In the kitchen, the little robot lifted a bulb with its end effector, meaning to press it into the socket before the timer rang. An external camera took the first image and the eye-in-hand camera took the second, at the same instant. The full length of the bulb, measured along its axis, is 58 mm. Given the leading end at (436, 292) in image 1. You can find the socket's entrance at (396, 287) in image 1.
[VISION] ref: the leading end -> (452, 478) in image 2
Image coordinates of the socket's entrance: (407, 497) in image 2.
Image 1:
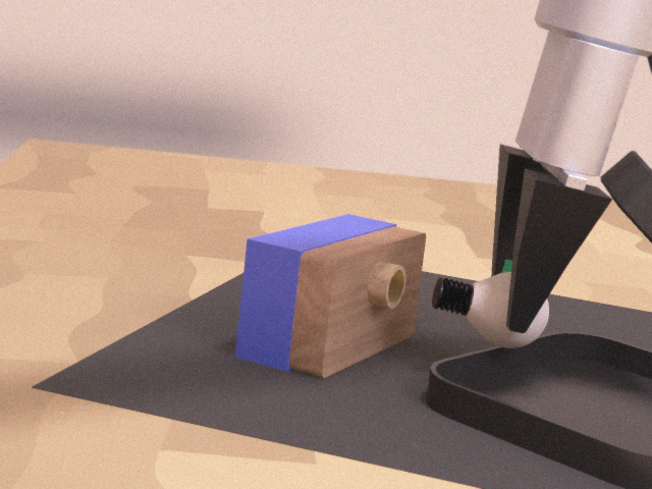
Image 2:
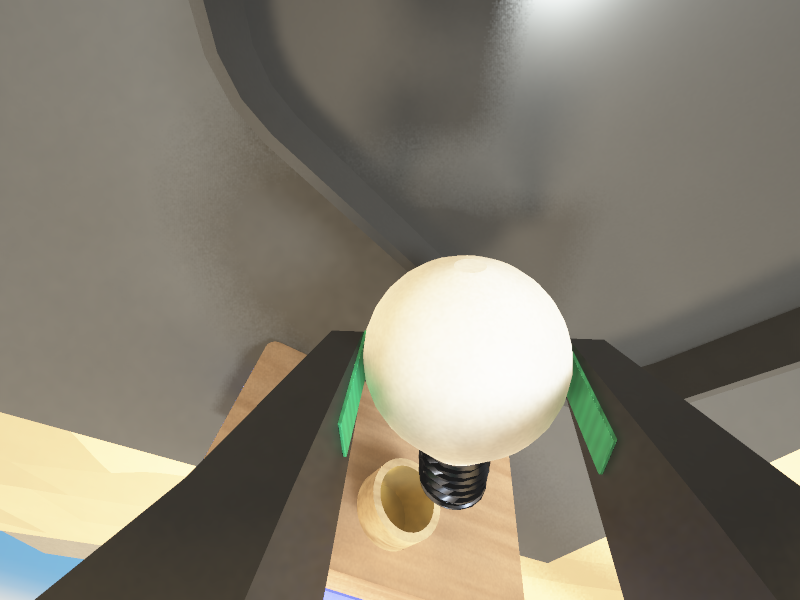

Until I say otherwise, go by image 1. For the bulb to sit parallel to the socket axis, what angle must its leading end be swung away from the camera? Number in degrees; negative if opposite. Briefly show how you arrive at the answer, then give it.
If it were straight, the bulb would be seen about 69° from end-on
It's seen about 102° from end-on
Its tail end leans 102 - 69 = 33° further from the camera, so its leading end points nearer to the camera
Answer: 33
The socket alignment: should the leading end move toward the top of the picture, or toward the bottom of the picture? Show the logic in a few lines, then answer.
Leading end at (436, 292), socket at (396, 287)
Gap along the axis ≈ 22.4 mm
Pushed straight in, it lands at (396, 282)
Its miss has a component of 4.3 px toward the top of the picture
Scale that way ≈ 1.95 px/mm
Offset = 4.3 / 1.95 = 2.2 mm
Answer: down
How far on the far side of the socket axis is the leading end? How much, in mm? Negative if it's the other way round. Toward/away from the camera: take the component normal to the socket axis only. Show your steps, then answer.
Image 1: leading end at (436, 292), socket at (396, 287)
Image 2: leading end at (452, 478), socket at (407, 497)
Let g be the gap along the axis, d the offset away from image 1's camera, and s the offset downward in image 1
s ≈ -2.2 mm
In image 1 it looks 20.4 mm out along the axis: 0.92 g + 0.39 d = 20.4
In image 2 it looks 1.7 mm across the axis (down is positive): -0.84 d - 0.55 s = 1.7
Solving: g = 22.4 mm, d = -0.6 mm
Answer: -0.6
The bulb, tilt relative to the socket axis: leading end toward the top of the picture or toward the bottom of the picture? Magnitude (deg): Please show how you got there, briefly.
Leading end at (436, 292)
50 mm back along its center line: (530, 314)
If it were straight, that would be at (530, 314)
The difference has a component of 0.2 px toward the bottom of the picture
At about 2.01 px/mm, that's 0.2 / 2.01 = 0.1 mm
Its tail end leans asin(0.1 / 50) = 0° that way
Answer: 0 deg
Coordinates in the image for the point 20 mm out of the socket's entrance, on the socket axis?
(431, 295)
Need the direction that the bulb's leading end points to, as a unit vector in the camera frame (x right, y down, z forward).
[-0.97, -0.23, -0.11]
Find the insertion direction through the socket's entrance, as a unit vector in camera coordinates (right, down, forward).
[-0.87, -0.20, 0.45]
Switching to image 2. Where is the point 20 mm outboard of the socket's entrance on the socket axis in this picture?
(447, 473)
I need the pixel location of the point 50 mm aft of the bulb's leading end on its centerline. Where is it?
(466, 308)
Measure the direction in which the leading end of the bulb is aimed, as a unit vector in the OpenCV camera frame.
[0.03, 0.85, 0.52]
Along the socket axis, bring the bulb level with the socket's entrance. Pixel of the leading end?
(406, 505)
